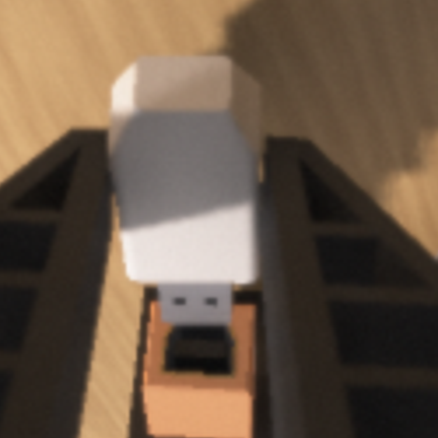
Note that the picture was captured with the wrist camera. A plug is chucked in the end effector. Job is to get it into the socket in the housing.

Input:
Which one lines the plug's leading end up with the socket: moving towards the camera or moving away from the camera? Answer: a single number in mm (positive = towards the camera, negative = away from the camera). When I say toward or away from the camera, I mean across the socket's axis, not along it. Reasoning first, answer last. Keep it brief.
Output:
Tip at [198, 296], socket at [199, 345]
Gap along the axis ≈ 9.2 mm
Pushed straight in, it lands at [201, 332]
Its miss has a component of 13.0 px away from the camera
Scale that way ≈ 7.38 px/mm
Offset = 13.0 / 7.38 = 1.8 mm
Answer: 1.8
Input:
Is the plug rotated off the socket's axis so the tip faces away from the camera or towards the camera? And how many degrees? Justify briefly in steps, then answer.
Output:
If it were straight, the plug would be seen about 28° from end-on
It's seen about 28° from end-on
Its rear end leans 28 - 28 = 0°
Answer: 0°
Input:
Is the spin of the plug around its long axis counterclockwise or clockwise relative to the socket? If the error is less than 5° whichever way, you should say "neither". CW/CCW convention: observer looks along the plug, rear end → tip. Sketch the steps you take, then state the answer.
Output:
Across its tip, its midline runs from [164, 296] to [232, 297]
Matched to the socket, that would run from [164, 294] to [232, 298]
So it's rolled about 2° counterclockwise
Answer: neither
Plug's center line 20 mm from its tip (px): [191, 207]
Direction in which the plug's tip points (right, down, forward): [0.02, 0.50, 0.87]
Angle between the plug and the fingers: 51°
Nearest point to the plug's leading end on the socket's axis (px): [197, 310]
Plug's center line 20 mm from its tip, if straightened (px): [191, 207]
